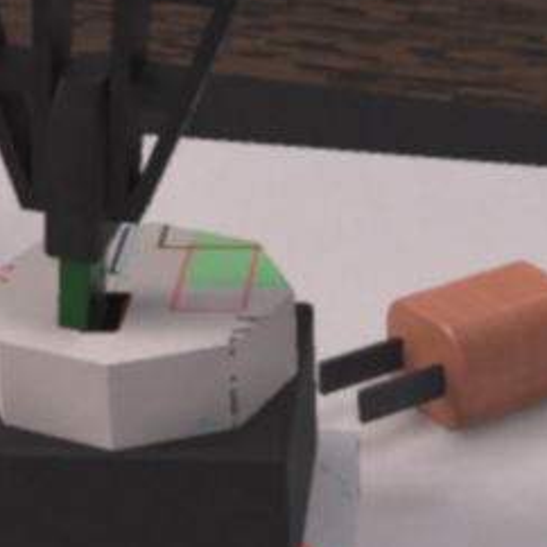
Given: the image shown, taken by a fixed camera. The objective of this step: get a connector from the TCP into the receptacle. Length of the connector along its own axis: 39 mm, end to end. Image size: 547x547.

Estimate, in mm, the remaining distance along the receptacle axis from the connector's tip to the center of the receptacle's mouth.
0.4 mm
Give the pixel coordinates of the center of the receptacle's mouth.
[105, 312]
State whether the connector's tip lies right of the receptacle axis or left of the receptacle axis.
left
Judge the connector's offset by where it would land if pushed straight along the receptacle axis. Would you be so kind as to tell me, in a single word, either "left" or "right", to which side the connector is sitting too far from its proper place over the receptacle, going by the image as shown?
left
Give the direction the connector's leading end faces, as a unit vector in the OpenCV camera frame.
[-0.05, 0.91, 0.40]
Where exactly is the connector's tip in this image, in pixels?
[82, 312]
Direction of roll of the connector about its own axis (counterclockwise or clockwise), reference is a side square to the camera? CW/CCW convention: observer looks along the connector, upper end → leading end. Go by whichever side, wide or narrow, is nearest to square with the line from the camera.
clockwise
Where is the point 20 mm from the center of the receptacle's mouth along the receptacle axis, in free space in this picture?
[96, 188]
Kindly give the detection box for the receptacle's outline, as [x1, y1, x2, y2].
[81, 293, 127, 331]
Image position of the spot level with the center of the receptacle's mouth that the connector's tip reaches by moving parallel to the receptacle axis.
[82, 314]
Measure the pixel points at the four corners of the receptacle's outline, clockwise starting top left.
[95, 293], [127, 293], [115, 331], [81, 330]
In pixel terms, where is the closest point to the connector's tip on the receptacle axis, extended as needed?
[104, 309]
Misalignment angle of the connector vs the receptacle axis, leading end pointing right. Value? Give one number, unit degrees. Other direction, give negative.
-6
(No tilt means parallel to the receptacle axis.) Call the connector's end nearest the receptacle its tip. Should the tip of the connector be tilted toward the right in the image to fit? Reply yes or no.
yes
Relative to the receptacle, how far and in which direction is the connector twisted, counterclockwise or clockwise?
It's twisted 5° clockwise.
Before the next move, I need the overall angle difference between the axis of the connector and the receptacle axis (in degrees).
6°
